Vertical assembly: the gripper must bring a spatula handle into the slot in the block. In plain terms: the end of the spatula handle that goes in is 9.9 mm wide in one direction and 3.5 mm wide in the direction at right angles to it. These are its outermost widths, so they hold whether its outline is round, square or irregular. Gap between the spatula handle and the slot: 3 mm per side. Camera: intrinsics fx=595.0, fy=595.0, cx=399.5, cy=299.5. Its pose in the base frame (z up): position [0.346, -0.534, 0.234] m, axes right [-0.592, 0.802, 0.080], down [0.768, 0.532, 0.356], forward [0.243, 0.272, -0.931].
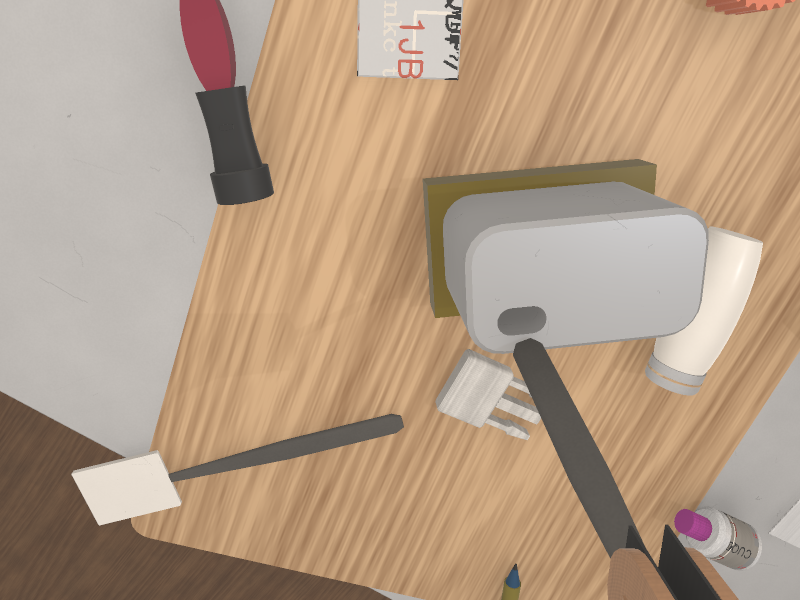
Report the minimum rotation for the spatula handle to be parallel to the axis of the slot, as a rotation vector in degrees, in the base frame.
[8, -8, 0]

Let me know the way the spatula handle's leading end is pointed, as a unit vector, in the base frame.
[-0.13, -0.14, -0.98]

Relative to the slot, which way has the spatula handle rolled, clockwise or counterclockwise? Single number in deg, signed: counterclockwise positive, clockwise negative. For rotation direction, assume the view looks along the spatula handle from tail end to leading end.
17.6

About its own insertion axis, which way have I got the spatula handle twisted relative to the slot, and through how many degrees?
Counterclockwise, through 17.6 degrees.

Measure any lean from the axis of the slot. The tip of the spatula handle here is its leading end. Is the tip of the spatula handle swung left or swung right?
It's swung left.

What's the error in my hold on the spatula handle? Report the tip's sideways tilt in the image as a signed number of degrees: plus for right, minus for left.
-2.1°

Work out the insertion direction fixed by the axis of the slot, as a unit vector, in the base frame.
[0.00, 0.00, -1.00]

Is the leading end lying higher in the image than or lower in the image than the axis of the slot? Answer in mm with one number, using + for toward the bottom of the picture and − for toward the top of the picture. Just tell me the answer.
7.5

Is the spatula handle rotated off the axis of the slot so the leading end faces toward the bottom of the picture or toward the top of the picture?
up

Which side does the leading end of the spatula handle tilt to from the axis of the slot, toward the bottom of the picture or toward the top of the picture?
up

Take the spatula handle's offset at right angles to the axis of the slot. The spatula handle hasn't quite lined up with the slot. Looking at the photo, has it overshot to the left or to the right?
It has overshot to the right.

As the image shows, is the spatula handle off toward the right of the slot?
Yes
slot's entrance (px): (521, 321)
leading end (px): (524, 342)
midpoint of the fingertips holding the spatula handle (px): (641, 570)
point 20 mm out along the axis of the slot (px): (540, 348)
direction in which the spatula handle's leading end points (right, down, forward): [-0.11, -0.53, 0.84]
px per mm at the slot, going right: 3.1

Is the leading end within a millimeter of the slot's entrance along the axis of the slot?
yes
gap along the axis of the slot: 0.4 mm
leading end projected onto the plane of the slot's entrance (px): (523, 342)
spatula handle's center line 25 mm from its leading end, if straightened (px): (548, 380)
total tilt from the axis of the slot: 11.3°
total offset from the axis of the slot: 7.6 mm
